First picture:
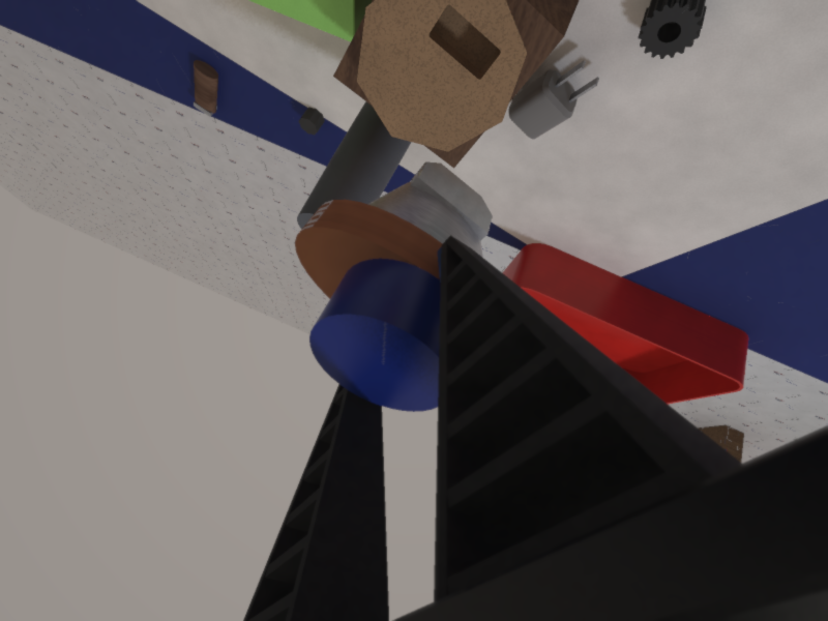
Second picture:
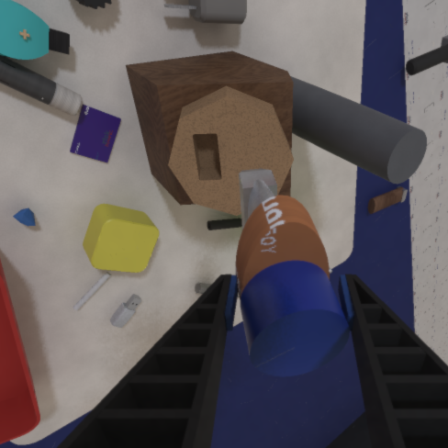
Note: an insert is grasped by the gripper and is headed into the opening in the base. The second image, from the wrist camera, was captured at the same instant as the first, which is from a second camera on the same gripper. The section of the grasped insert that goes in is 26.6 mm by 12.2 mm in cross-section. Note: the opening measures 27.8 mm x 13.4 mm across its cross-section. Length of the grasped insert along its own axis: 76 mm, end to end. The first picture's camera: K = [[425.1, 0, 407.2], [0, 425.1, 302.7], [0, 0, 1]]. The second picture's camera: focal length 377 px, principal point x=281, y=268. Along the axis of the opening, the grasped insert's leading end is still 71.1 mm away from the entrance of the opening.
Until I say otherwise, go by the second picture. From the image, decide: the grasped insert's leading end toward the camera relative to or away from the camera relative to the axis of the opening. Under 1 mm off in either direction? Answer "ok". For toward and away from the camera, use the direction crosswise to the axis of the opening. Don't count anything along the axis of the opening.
toward
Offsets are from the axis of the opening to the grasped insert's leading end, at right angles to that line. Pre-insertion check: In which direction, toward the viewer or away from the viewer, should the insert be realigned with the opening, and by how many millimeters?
Away from the viewer, 19.6 mm
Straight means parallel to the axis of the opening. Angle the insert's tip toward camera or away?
away
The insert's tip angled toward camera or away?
toward
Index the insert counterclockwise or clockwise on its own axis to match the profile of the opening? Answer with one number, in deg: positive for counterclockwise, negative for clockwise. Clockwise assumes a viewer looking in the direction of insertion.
0
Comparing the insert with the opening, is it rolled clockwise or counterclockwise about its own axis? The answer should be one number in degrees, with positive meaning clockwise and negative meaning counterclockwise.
0
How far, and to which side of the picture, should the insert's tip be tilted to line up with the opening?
7° to the right
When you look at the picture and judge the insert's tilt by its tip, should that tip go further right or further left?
The tip should go further right.
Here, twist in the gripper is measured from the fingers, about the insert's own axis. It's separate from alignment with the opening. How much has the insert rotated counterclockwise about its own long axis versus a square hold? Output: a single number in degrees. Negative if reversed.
-1
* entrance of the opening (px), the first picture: x=464, y=43
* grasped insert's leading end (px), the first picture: x=453, y=188
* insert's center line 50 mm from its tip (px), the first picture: x=413, y=286
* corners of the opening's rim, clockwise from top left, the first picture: x=448, y=3, x=501, y=51, x=479, y=80, x=427, y=35
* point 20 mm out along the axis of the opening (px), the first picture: x=462, y=54
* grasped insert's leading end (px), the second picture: x=252, y=188
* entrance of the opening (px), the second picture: x=207, y=157
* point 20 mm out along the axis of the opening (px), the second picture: x=206, y=173
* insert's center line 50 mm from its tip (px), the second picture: x=279, y=277
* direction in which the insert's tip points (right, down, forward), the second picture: [-0.22, -0.70, 0.68]
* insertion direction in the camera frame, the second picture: [-0.11, -0.65, 0.75]
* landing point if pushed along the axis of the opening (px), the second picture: x=245, y=125
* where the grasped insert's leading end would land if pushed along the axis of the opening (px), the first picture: x=462, y=116
